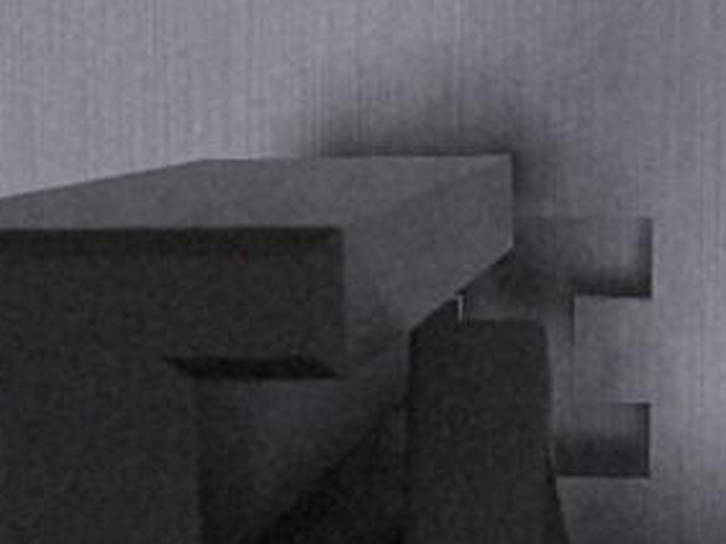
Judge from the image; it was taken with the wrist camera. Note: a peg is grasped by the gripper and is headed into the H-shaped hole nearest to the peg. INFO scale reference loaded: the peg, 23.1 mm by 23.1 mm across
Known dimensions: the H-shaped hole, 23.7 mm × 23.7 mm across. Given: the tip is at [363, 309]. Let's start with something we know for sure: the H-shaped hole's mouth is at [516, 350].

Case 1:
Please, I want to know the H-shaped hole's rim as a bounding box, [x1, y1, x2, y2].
[381, 214, 652, 485]
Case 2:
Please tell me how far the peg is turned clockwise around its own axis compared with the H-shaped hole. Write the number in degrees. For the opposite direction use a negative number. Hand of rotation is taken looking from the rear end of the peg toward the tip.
-1
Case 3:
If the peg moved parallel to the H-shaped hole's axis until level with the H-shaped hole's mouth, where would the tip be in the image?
[397, 275]
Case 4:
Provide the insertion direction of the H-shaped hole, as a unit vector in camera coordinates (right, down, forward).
[0.01, -0.10, 0.99]
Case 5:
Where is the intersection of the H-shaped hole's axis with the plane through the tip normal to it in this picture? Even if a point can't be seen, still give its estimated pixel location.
[501, 397]
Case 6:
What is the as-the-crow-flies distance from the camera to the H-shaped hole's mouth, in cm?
18.3 cm
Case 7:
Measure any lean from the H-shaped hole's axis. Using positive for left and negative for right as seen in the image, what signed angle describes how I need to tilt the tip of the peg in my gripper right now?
4°
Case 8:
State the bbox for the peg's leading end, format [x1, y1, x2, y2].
[225, 171, 501, 445]
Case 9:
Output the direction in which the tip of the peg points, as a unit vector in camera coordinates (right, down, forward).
[0.07, -0.10, 0.99]
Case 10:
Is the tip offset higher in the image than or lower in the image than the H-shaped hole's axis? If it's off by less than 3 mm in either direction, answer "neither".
Higher
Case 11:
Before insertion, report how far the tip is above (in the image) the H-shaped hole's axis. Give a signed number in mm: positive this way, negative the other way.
7
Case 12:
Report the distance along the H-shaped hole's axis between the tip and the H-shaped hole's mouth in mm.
Can't tell exactly from nearly end-on: probably 16 to 35 mm. A look from the side would settle it.
